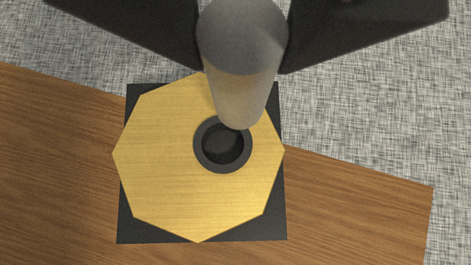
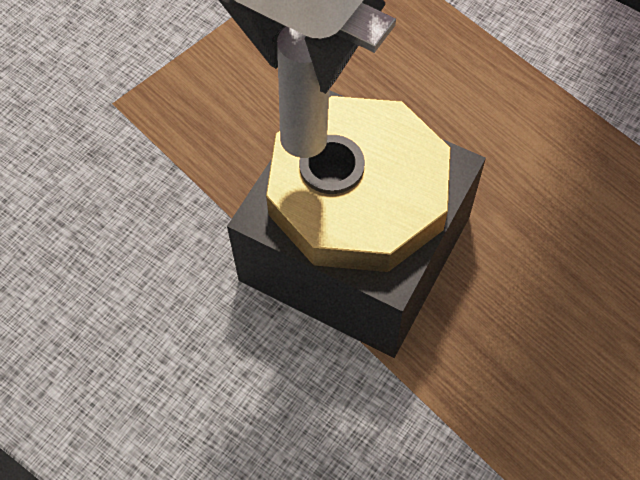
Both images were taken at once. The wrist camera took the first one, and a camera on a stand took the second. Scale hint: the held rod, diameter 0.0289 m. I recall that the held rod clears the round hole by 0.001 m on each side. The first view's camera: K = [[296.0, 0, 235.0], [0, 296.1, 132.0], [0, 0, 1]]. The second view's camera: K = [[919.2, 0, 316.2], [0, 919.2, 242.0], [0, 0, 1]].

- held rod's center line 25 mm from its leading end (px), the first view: (240, 93)
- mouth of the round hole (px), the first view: (222, 143)
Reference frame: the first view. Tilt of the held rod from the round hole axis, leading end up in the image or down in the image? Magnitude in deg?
3° up
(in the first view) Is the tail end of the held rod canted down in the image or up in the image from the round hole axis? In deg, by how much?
3° down
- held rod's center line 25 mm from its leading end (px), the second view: (303, 113)
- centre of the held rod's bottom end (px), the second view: (303, 138)
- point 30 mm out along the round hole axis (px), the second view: (331, 136)
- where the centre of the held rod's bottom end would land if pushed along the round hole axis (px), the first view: (238, 123)
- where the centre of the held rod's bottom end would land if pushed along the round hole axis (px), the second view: (305, 171)
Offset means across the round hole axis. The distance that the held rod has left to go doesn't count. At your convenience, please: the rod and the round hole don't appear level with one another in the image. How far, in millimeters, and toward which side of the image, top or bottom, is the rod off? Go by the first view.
Toward the top, 14.9 mm
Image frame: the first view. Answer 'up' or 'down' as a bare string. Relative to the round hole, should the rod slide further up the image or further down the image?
down
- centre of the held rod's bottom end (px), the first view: (239, 106)
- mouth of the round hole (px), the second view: (331, 161)
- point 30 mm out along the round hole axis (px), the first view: (220, 133)
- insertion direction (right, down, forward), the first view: [0.00, 0.23, 0.97]
